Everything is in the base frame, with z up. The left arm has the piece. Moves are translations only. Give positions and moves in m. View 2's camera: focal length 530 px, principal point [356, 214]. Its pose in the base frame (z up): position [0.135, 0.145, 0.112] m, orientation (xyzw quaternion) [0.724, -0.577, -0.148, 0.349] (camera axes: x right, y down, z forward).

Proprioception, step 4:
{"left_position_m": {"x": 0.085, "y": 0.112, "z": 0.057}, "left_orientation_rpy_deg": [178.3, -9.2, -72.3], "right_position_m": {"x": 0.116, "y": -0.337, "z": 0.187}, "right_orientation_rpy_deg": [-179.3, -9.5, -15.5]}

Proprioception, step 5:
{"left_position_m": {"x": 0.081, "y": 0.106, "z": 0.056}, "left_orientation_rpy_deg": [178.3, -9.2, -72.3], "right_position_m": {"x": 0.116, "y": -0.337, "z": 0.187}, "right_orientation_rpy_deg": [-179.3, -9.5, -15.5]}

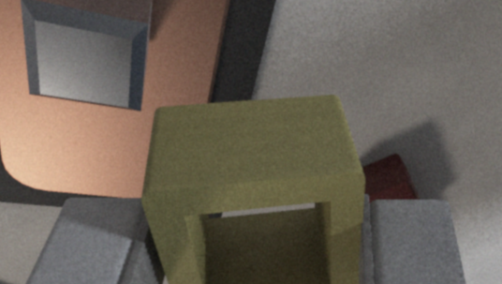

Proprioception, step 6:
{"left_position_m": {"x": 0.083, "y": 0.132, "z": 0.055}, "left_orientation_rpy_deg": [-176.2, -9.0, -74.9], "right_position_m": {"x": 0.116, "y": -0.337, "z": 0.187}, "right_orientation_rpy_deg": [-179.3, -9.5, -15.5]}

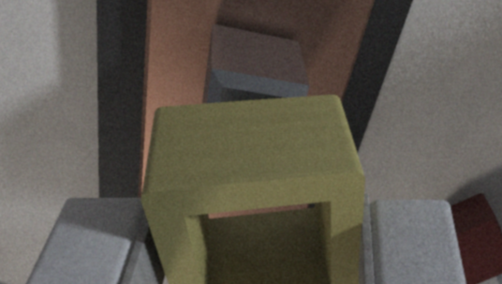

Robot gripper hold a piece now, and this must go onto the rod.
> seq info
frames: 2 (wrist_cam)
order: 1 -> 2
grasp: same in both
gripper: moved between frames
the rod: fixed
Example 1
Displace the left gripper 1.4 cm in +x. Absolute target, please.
{"x": 0.097, "y": 0.132, "z": 0.055}
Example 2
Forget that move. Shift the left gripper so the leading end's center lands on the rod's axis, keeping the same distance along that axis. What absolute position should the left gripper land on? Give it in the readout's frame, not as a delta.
{"x": 0.083, "y": 0.132, "z": 0.055}
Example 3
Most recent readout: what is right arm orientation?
[-179.3, -9.5, -15.5]
